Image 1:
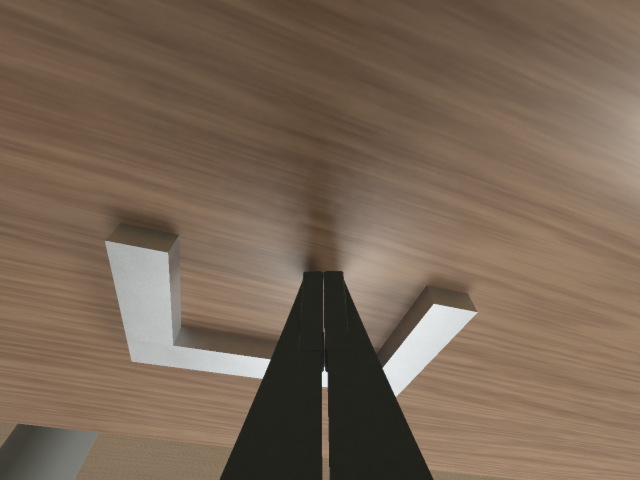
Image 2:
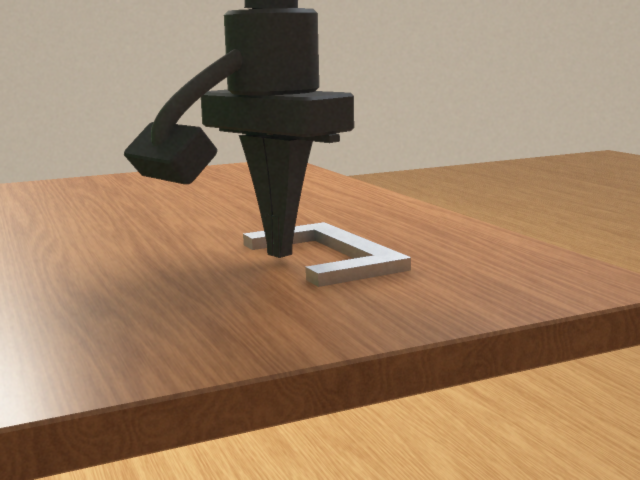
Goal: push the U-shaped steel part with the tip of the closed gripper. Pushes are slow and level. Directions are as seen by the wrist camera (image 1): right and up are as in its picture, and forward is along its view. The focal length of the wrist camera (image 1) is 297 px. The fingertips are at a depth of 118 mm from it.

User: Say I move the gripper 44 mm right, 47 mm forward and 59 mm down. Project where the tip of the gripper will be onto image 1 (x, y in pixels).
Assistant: (401, 376)

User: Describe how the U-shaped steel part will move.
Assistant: It slides, and turns clockwise by about 15° (seen from above).

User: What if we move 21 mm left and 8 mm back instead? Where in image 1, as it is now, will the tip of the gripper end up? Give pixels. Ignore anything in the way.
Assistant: (266, 286)

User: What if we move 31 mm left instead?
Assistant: (244, 283)
